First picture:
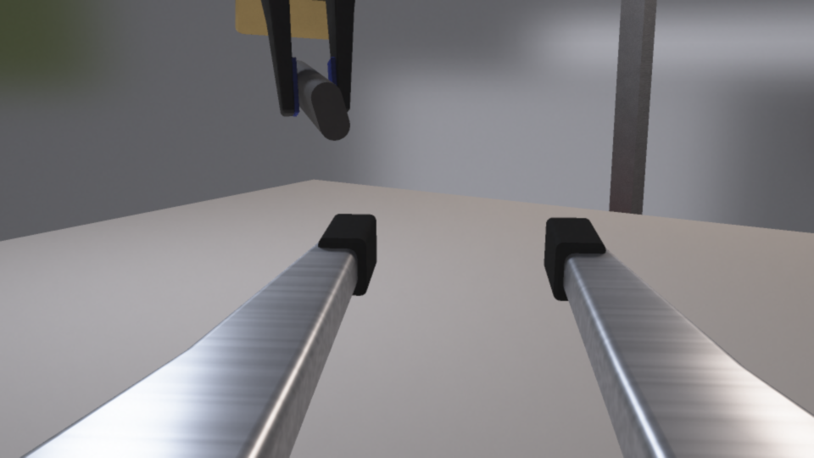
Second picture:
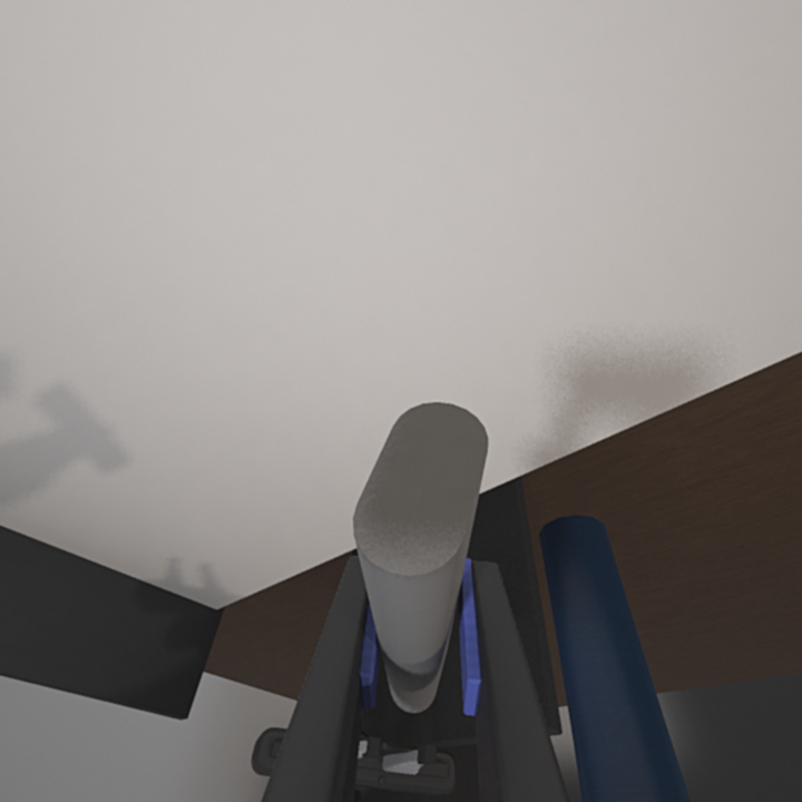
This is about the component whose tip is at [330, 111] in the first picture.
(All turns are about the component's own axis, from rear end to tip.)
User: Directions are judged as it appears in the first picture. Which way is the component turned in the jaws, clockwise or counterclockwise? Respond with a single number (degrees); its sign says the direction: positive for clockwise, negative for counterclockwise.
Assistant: -16
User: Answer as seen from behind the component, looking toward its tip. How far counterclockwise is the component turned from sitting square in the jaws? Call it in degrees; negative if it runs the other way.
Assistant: -16
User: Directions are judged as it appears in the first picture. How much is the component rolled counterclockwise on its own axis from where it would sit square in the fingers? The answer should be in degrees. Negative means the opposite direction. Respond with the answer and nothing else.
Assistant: 16
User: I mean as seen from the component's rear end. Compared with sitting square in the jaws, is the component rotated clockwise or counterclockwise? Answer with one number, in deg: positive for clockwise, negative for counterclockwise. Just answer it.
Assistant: 16
